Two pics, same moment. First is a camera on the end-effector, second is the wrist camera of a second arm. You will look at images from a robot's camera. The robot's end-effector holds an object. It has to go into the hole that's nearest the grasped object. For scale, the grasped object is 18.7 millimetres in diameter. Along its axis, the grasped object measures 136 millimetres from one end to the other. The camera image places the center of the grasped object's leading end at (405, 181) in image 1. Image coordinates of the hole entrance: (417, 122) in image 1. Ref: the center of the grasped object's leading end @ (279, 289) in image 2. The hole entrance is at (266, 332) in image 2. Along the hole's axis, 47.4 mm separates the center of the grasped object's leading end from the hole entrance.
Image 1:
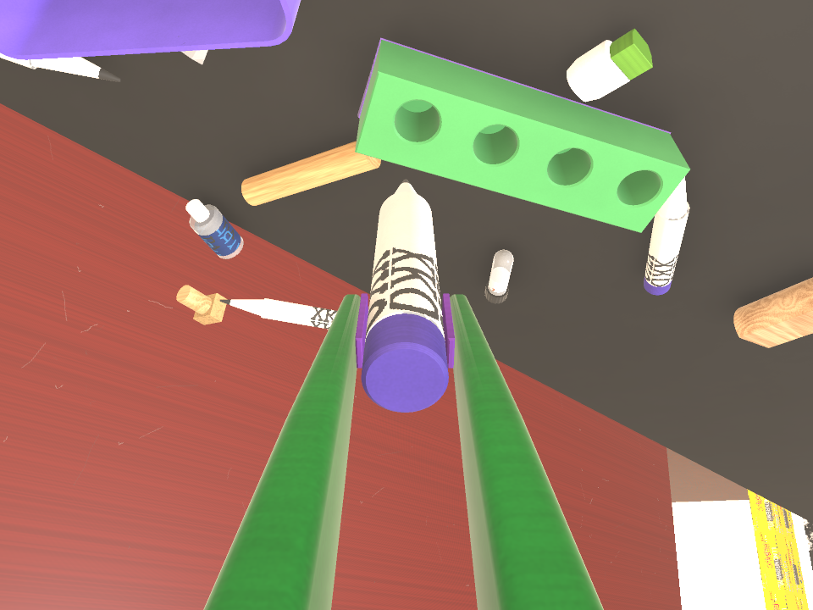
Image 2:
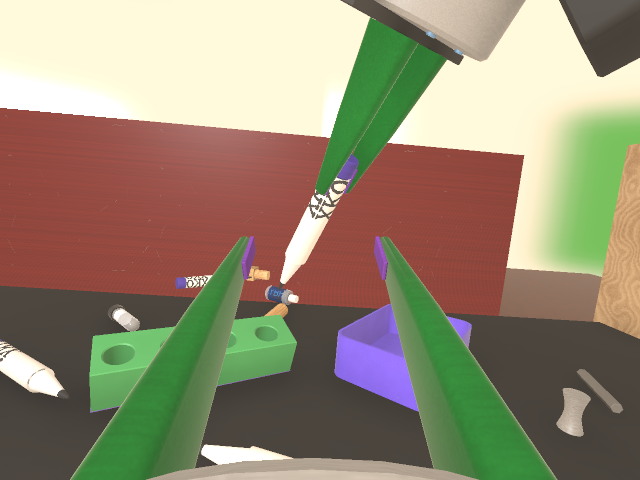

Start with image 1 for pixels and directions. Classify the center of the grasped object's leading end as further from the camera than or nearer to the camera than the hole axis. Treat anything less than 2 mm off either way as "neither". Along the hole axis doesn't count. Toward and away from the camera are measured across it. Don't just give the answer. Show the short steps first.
Image 1: leading end at (405, 181), hole at (417, 122)
Image 2: leading end at (279, 289), hole at (266, 332)
Let g be the gap along the axis, d the offset away from image 1's camera, and s the offset to the right in image 1
s ≈ -4.5 mm
In image 1 it looks 23.2 mm out along the axis: 0.48 g + 0.88 d + 0.01 s = 23.2
In image 2 it looks 39.1 mm out along the axis: 0.78 g + 0.45 d - 0.44 s = 39.1
Solving: g = 47.2 mm, d = 0.7 mm
So: neither
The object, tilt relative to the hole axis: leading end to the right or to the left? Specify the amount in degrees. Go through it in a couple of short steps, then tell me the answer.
Leading end at (405, 181)
50 mm back along its center line: (405, 227)
If it were straight, that would be at (403, 261)
The difference has a component of 1.8 px to the right
At about 2.88 px/mm, that's 1.8 / 2.88 = 0.6 mm
Its tail end leans asin(0.6 / 50) = 1° that way, so its leading end points to the left
So: 1 degree left
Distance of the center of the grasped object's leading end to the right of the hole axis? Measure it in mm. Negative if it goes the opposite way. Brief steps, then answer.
Leading end at (405, 181), hole at (417, 122)
Gap along the axis ≈ 47.4 mm
Pushed straight in, it lands at (407, 124)
Its miss has a component of 9.6 px to the left
Scale that way ≈ 2.12 px/mm
Offset = 9.6 / 2.12 = 4.5 mm
So: -4.5
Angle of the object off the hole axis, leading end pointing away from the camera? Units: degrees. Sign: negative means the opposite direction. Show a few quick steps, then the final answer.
Leading end at (405, 181)
50 mm back along its center line: (405, 227)
If it were straight, that would be at (403, 261)
The difference has a component of 30.7 px nearer to the camera
At about 2.21 px/mm, that's 30.7 / 2.21 = 13.9 mm
Its tail end leans asin(13.9 / 50) = 16° that way, so its leading end points further from the camera
So: 16
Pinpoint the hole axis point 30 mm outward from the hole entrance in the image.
(416, 157)
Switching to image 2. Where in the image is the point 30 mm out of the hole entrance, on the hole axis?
(272, 306)
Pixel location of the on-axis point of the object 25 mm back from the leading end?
(289, 269)
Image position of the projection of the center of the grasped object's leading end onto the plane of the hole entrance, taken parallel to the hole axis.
(270, 330)
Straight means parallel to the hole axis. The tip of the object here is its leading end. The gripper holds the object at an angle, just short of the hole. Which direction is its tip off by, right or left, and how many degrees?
Left, 11 degrees
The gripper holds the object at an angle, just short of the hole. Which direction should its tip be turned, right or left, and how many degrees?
Right, 11 degrees
